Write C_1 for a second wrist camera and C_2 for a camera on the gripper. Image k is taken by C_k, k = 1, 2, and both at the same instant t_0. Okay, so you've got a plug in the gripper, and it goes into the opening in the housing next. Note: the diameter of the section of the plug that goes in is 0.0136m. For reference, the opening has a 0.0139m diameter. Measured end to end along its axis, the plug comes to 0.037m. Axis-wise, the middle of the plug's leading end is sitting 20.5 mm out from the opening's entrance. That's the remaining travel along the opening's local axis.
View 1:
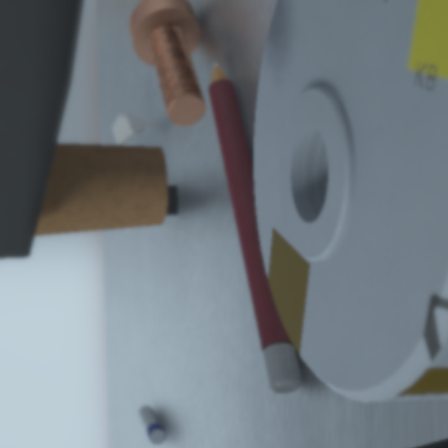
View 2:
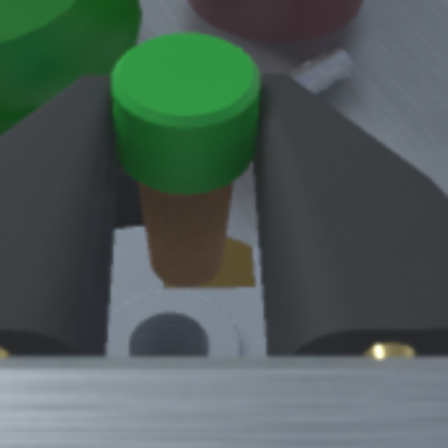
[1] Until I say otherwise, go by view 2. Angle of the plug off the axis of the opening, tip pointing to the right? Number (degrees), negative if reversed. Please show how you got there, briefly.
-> Tip at (186, 258)
30 mm back along its center line: (185, 113)
If it were straight, that would be at (185, 113)
The difference has a component of 0.0 px to the left
At about 7.53 px/mm, that's 0.0 / 7.53 = 0.0 mm
Its tail end leans asin(0.0 / 30) = 0° that way
Final answer: 0
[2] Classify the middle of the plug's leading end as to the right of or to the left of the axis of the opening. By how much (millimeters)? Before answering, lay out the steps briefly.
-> Tip at (186, 258), opening at (169, 345)
Gap along the axis ≈ 20.5 mm
Pushed straight in, it lands at (186, 335)
Its miss has a component of 17.4 px to the right
Scale that way ≈ 5.83 px/mm
Offset = 17.4 / 5.83 = 3.0 mm
Final answer: right, 3.0 mm
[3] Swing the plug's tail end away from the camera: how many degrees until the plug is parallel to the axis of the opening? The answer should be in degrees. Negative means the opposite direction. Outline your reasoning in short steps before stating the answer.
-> If it were straight, the plug would be seen about 40° from end-on
It's seen about 40° from end-on
Its tail end leans 40 - 40 = 0°
Final answer: 0
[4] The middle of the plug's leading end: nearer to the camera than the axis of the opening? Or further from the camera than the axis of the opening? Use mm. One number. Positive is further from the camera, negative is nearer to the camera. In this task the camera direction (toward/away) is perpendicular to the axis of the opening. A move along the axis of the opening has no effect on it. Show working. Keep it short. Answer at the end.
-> View 2: tip at (186, 258), opening at (169, 345)
View 1: tip at (160, 185), opening at (308, 174)
Let g be the gap along the axis, d the offset away from view 2's camera, and s the offset to the right in view 2
s ≈ 3.0 mm
In view 2 it looks 13.2 mm out along the axis: 0.57 g + 0.82 d - 0.01 s = 13.2
In view 1 it looks 20.4 mm out along the axis: 0.93 g + 0.09 d + 0.35 s = 20.4
Solving: g = 20.6 mm, d = 1.8 mm
Final answer: 1.8
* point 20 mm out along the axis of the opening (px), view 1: (168, 178)
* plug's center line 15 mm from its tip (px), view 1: (57, 188)
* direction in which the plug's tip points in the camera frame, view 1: [1.00, -0.03, 0.05]
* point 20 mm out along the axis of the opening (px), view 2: (167, 271)
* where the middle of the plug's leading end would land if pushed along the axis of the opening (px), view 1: (299, 182)
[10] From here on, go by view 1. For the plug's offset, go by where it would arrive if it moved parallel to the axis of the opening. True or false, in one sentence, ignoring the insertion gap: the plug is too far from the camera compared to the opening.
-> True, it is too far from the camera.
